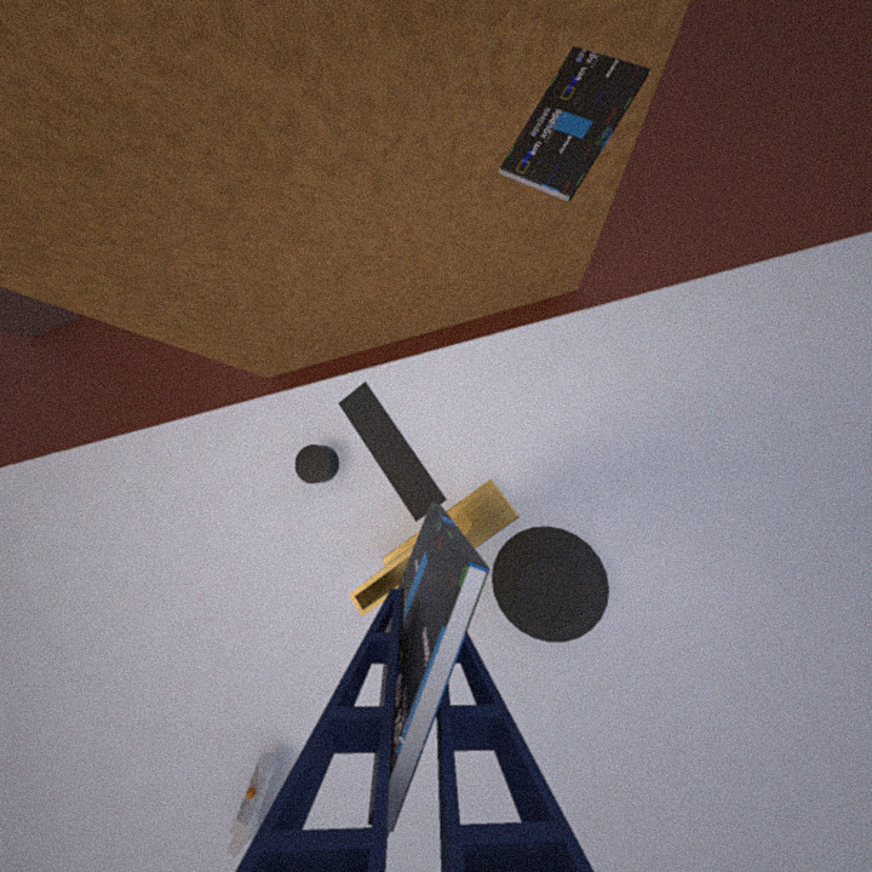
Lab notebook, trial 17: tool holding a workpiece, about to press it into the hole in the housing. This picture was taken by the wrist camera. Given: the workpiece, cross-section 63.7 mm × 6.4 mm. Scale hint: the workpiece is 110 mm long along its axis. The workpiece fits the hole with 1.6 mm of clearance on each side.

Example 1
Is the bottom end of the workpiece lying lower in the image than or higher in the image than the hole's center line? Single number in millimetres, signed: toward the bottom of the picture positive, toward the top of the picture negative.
-11

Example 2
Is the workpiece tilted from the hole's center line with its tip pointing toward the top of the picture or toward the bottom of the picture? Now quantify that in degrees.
0.9° up

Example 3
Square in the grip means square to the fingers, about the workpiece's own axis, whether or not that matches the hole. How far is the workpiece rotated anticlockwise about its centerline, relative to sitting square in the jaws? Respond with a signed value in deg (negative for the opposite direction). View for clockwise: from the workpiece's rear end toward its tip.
-19.9

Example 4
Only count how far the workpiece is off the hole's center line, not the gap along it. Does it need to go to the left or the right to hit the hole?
left

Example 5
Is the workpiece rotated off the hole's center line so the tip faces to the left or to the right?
left

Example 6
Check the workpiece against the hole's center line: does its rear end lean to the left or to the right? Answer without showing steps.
right

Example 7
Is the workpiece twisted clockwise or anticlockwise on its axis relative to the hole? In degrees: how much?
31.5° anticlockwise

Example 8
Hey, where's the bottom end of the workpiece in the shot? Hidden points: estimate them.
(415, 556)

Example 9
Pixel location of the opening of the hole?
(401, 572)

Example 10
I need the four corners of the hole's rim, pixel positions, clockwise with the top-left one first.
(354, 596), (442, 532), (452, 546), (362, 610)

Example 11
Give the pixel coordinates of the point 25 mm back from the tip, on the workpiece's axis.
(417, 571)

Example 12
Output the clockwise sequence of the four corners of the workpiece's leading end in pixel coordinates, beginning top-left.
(432, 502), (439, 505), (398, 612), (390, 609)

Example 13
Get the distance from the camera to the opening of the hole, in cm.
21.2 cm

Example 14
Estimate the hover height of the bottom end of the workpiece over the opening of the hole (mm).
5

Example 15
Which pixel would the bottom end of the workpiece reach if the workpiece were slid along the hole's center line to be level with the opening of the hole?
(418, 554)

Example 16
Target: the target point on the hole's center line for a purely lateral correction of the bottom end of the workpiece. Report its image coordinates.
(398, 575)

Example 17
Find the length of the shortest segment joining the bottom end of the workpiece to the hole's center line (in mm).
14
